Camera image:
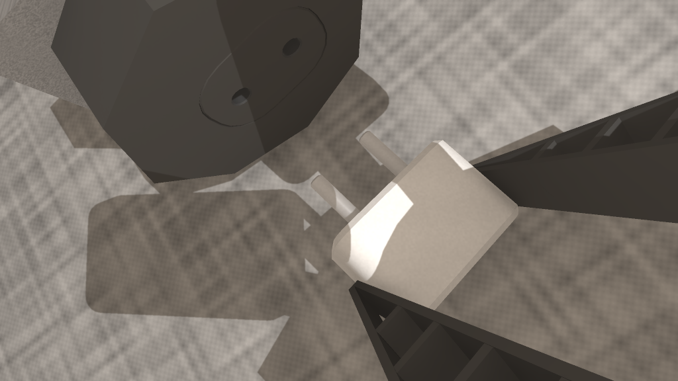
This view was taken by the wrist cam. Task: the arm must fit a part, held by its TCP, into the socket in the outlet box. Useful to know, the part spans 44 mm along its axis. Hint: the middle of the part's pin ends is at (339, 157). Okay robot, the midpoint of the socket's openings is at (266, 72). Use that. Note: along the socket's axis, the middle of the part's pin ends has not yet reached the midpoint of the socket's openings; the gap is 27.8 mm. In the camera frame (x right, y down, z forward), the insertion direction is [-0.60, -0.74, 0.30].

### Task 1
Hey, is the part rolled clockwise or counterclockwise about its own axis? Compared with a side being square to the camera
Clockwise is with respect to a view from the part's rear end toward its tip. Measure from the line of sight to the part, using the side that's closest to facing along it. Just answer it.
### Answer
Clockwise
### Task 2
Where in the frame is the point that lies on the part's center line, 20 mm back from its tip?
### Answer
(392, 206)
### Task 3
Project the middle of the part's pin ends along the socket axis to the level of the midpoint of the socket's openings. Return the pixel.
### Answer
(282, 90)
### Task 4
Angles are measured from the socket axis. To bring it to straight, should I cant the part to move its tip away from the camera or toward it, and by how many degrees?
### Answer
Tip away from the camera, 7°
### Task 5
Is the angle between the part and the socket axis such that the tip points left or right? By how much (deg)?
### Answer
7° left
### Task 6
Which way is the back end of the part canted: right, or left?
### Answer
It's canted right.
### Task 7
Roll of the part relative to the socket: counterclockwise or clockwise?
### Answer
Clockwise
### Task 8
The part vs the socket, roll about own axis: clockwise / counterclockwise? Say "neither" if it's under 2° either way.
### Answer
Clockwise
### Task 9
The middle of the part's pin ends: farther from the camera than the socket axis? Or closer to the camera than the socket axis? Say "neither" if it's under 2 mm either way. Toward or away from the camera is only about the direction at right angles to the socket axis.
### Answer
Farther
